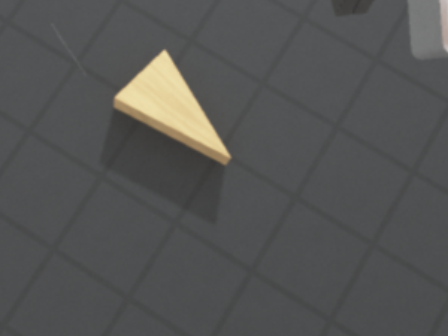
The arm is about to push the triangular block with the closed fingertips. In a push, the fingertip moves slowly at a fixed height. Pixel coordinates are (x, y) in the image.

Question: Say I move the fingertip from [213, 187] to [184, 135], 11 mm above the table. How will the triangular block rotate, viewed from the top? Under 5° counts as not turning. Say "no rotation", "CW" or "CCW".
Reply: CCW
